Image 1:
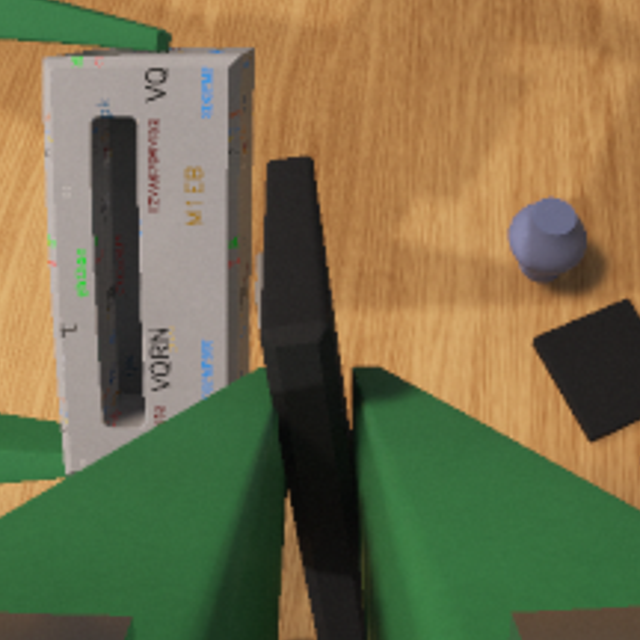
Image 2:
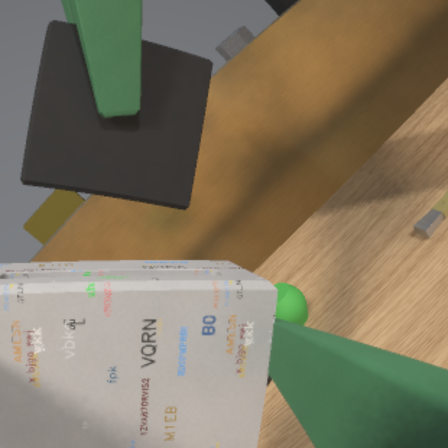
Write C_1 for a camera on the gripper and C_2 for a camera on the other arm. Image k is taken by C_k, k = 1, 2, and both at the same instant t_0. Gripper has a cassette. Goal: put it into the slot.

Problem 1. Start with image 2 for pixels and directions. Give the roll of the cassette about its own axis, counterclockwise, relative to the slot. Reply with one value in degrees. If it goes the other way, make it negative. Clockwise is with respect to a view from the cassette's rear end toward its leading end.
9
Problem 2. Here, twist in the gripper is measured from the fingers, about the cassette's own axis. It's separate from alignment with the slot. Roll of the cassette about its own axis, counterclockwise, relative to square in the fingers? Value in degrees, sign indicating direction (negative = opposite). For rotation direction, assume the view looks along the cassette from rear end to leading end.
7
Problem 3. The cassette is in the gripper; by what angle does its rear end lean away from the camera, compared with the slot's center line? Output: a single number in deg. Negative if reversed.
2
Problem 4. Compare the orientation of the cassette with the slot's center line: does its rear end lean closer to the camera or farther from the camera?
Farther
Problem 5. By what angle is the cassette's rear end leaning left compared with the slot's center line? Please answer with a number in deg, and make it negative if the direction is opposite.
-9
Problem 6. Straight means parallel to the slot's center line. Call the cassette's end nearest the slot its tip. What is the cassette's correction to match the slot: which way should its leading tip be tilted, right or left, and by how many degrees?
Right, 9 degrees
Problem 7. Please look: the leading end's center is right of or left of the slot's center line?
Left
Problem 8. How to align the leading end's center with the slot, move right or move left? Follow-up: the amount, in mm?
Right, 1.9 mm
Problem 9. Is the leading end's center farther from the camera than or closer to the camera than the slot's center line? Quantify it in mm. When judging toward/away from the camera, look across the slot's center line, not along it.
Farther, 34.3 mm
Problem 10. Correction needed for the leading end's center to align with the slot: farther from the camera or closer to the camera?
Closer
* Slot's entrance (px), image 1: [117, 279]
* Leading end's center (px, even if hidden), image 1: [314, 325]
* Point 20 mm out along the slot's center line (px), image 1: [94, 314]
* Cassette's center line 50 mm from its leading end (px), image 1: [329, 533]
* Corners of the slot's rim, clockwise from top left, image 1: [90, 117], [137, 116], [145, 428], [103, 427]
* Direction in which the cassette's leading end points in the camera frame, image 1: [-0.05, -0.54, 0.84]
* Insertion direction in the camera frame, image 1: [-0.03, -0.40, 0.91]
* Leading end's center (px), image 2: [106, 196]
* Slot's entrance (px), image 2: [113, 272]
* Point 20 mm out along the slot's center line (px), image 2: [113, 194]
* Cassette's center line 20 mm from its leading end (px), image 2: [116, 136]
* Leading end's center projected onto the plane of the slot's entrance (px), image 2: [106, 253]
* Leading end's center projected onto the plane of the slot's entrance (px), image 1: [313, 291]
